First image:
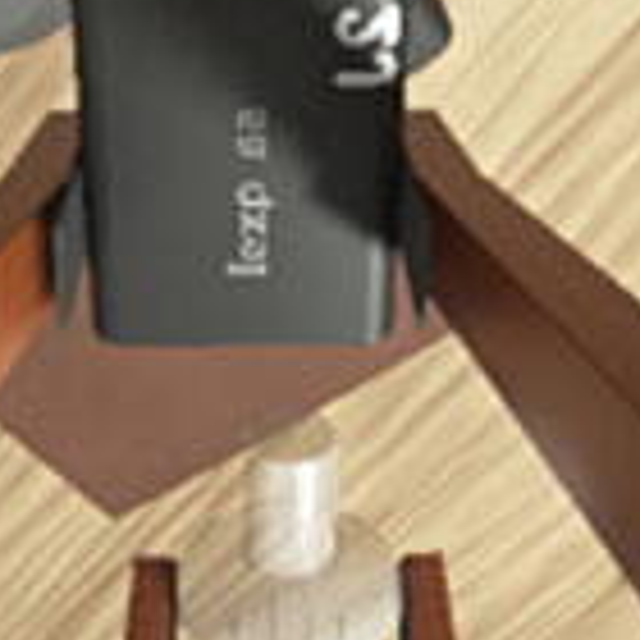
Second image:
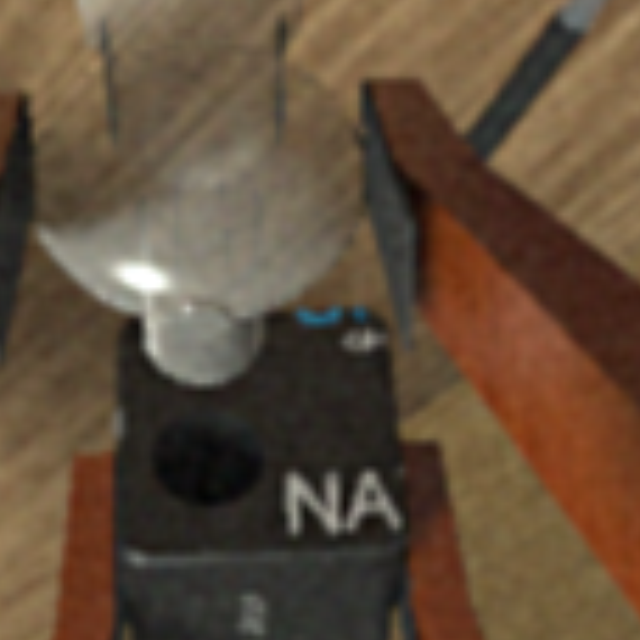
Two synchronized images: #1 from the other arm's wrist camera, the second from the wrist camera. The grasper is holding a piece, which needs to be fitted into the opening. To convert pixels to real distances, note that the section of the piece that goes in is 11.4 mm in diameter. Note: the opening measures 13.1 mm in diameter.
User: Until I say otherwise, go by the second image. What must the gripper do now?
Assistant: It's lined up and straight, so push it straight in.

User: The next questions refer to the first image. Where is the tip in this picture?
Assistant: (291, 435)

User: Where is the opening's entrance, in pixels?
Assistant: (293, 279)

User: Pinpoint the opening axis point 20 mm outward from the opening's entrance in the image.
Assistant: (291, 413)

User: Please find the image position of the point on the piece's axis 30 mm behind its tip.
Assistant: (288, 600)

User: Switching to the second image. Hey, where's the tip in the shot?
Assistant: (204, 339)

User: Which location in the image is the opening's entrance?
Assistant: (209, 458)

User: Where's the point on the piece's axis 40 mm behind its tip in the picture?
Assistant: (195, 79)

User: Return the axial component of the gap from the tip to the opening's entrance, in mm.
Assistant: 24 mm

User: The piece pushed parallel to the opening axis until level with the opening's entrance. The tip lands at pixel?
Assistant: (208, 455)

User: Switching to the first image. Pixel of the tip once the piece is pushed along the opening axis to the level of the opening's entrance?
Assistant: (293, 277)
